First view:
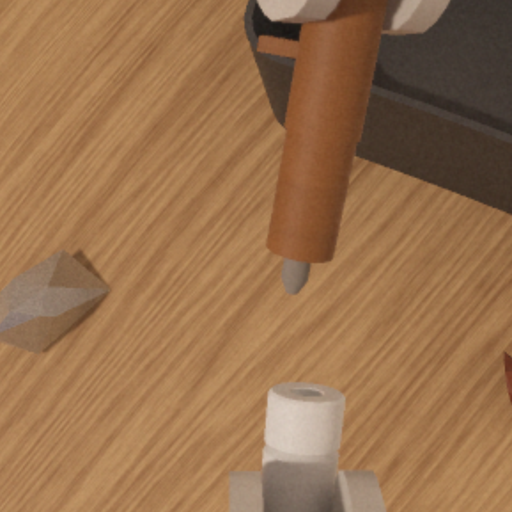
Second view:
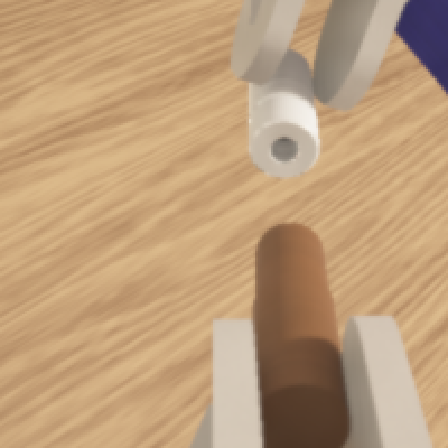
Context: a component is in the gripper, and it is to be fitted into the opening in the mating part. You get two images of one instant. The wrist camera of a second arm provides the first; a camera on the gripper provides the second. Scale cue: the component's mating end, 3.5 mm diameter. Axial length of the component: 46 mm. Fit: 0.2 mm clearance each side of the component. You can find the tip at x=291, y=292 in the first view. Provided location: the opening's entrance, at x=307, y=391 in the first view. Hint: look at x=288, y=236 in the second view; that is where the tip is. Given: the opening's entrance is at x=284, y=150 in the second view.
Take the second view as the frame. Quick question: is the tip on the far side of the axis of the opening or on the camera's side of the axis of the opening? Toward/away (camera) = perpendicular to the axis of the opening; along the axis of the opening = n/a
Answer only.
Far side
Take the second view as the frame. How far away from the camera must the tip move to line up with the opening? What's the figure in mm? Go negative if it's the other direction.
-6.3
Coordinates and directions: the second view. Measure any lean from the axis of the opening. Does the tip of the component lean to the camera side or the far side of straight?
It leans to the far side, by 13°.
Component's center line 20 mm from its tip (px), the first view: x=320, y=142
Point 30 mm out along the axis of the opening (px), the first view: x=328, y=152
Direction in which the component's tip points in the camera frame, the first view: [-0.15, 0.87, 0.46]
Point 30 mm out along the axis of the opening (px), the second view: x=290, y=286
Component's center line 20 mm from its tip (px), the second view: x=293, y=304
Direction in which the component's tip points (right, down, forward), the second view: [0.06, -0.38, 0.92]
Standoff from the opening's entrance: 11.6 mm
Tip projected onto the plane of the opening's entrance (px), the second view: x=286, y=188
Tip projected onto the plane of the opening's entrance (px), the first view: x=284, y=378
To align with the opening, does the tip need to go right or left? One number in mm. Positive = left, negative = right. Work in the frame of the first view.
-3.2
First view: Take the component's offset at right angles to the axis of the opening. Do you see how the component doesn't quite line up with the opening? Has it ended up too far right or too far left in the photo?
It's ended up too far left.
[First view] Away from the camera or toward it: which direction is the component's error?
Away from the camera.
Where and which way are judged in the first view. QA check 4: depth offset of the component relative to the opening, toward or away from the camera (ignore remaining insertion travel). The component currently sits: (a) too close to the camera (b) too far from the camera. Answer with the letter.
b
